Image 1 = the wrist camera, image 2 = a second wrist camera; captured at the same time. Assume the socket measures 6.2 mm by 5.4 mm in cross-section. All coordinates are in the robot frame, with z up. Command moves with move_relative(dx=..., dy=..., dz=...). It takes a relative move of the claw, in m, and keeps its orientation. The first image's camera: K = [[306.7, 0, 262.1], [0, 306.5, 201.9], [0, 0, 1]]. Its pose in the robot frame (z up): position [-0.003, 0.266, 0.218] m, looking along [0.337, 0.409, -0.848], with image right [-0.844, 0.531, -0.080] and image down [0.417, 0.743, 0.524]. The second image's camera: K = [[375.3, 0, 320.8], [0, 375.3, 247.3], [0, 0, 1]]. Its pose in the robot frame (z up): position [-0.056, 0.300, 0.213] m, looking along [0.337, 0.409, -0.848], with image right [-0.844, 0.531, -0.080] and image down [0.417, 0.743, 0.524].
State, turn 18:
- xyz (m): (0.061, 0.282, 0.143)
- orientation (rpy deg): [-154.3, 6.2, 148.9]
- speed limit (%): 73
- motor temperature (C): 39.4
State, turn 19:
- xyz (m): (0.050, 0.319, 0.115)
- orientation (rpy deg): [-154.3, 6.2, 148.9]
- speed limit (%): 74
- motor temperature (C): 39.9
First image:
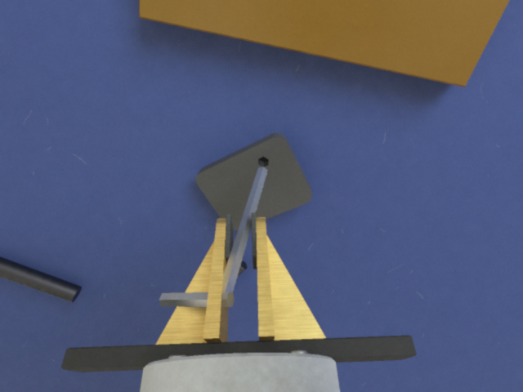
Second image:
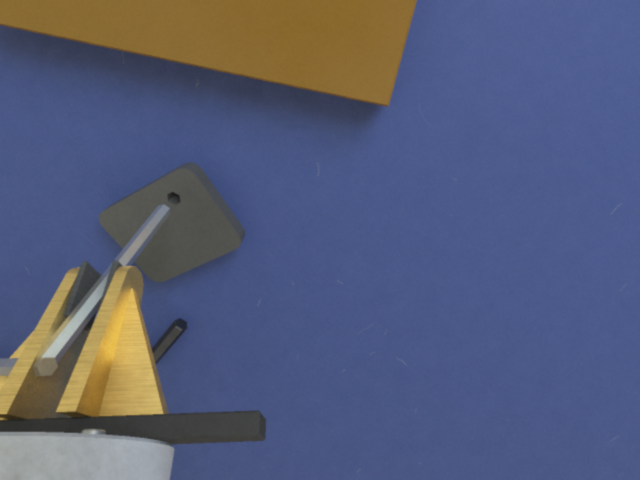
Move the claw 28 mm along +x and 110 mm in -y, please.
move_relative(dx=0.028, dy=-0.110, dz=0.000)
